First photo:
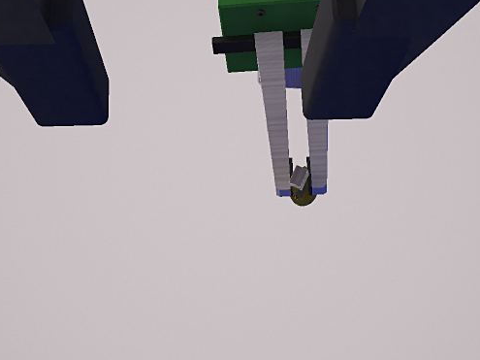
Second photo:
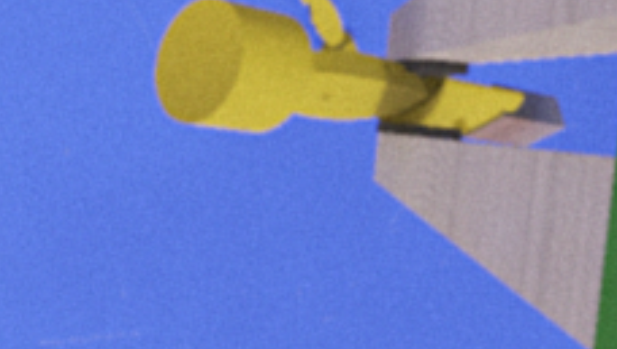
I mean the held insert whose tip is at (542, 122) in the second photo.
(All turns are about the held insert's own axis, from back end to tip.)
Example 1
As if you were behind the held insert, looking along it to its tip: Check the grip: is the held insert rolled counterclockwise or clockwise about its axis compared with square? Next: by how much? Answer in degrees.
Counterclockwise, 27 deg
